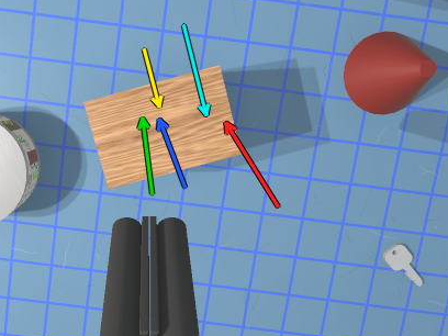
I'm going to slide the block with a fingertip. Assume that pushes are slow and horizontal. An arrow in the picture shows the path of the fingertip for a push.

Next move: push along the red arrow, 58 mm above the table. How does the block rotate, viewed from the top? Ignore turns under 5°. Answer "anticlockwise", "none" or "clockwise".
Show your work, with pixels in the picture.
The push goes from [277, 206] to [226, 123].
In the picture, it goes mostly up.
The center of mass is at [161, 125].
The push's line passes right of the center of mass.
Pushing up, right of the center of mass, turns it counterclockwise.
Answer: anticlockwise
